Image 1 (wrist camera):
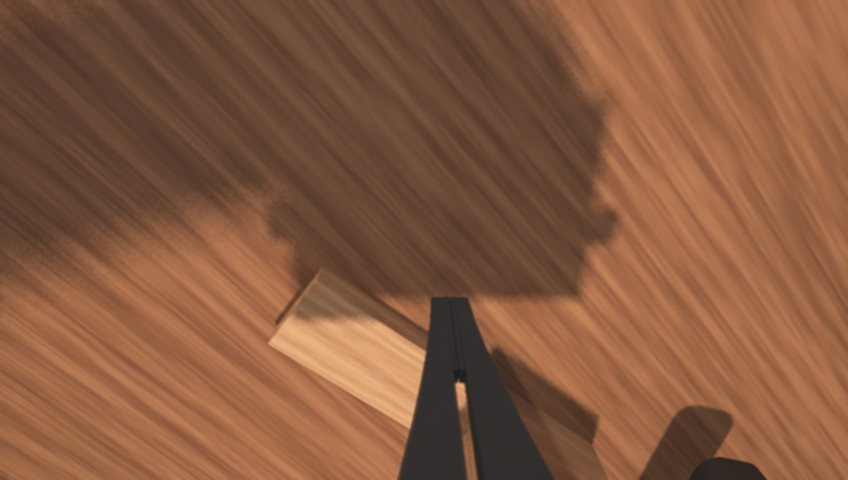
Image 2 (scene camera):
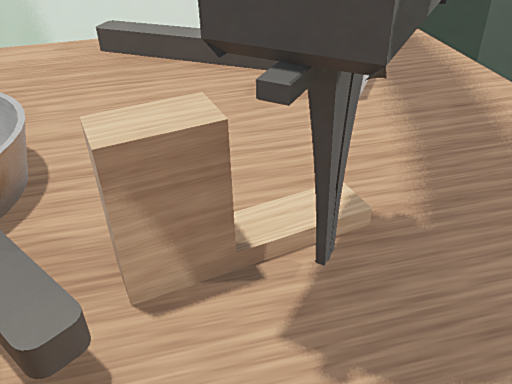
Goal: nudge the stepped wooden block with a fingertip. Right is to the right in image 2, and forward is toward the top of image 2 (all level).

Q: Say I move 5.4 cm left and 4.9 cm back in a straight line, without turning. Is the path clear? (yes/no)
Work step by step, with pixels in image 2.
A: Path of the gripper's tip: [324, 257] to [181, 359]
Height above the table: 0.6 cm to 0.6 cm
Nothing is in the way.
Answer: yes
